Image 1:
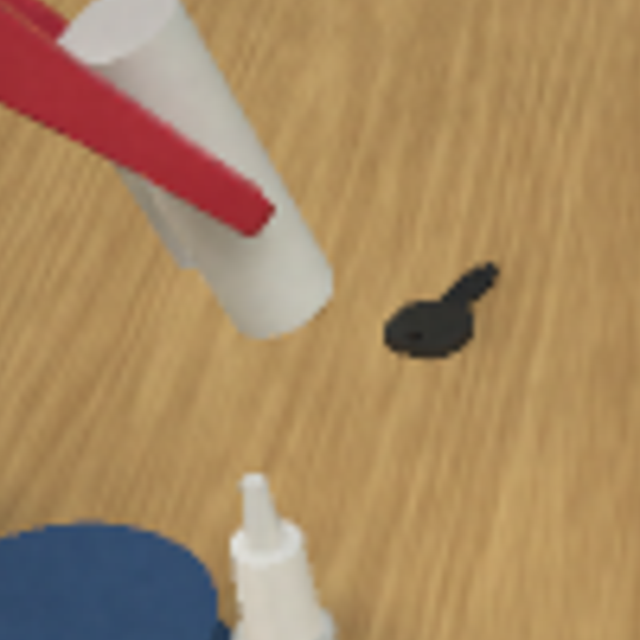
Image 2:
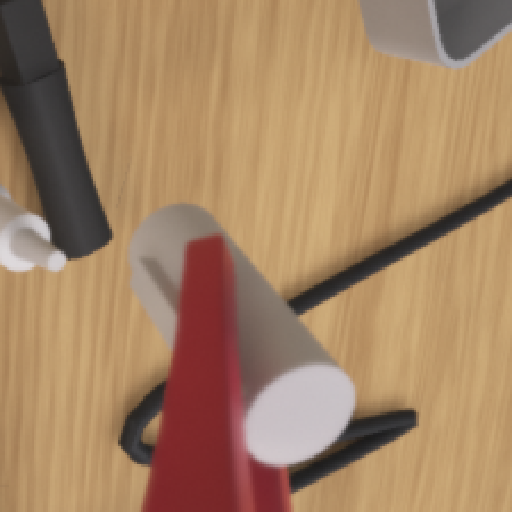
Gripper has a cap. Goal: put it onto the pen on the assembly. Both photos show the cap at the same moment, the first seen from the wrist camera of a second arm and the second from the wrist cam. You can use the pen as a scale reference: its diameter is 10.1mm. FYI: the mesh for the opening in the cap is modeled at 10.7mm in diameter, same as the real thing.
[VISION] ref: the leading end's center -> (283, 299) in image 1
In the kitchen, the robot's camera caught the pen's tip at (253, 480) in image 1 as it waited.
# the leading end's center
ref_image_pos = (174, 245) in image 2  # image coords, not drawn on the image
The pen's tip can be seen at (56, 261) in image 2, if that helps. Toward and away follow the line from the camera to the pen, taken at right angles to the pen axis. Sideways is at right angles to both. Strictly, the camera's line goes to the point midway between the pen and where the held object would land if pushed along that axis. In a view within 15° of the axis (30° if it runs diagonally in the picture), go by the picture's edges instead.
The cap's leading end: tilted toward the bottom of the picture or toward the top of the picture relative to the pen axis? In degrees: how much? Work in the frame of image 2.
17 deg up
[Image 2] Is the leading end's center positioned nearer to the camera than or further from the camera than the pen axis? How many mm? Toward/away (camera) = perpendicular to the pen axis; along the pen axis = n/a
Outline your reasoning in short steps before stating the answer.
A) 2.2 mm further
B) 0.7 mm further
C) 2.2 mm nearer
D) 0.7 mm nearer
Image 2: leading end at (174, 245), pen at (56, 261)
Image 1: leading end at (283, 299), pen at (253, 480)
Let g be the gap along the axis, d the offset away from image 2's camera, and s the offset downward in image 2
s ≈ -9.6 mm
In image 2 it looks 12.3 mm out along the axis: 0.61 g + 0.79 d + 0.04 s = 12.3
In image 1 it looks 19.7 mm out along the axis: 0.82 g - 0.42 d - 0.39 s = 19.7
Solving: g = 19.8 mm, d = 0.7 mm
Final answer: B
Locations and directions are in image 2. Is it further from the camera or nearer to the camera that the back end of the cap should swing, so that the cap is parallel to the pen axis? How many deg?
9 deg further
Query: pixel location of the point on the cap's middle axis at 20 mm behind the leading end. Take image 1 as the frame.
(202, 162)
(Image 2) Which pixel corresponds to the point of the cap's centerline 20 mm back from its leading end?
(233, 325)
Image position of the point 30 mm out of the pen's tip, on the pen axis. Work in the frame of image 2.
(183, 333)
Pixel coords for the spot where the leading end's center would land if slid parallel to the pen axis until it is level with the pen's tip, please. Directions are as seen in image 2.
(91, 206)
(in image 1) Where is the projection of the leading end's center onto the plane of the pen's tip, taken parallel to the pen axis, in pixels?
(309, 442)
